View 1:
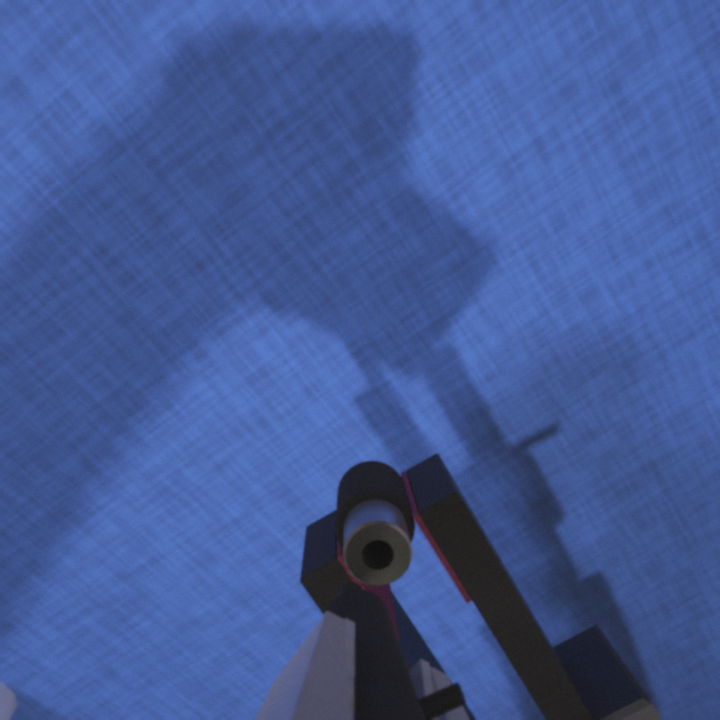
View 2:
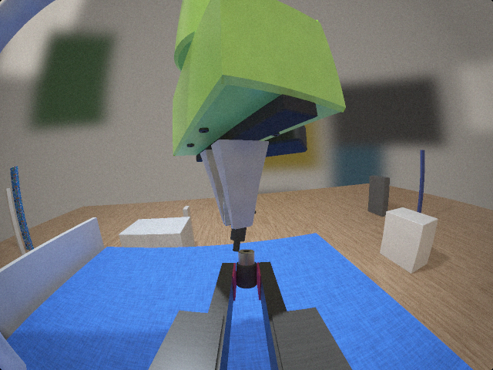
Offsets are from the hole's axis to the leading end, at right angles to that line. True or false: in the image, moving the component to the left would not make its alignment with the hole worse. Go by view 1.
False
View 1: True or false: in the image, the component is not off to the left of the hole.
False
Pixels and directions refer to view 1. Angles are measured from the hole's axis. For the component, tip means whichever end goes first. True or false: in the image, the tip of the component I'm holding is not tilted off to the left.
False
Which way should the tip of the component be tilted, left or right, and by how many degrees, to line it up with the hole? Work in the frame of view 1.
Right, 7 degrees
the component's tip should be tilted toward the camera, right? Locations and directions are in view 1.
yes
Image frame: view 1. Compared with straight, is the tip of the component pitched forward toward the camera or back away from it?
The tip is pitched back away from the camera.
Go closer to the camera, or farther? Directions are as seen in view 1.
Closer.
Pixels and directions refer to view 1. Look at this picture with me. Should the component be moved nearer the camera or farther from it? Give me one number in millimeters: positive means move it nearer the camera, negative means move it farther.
+6 mm
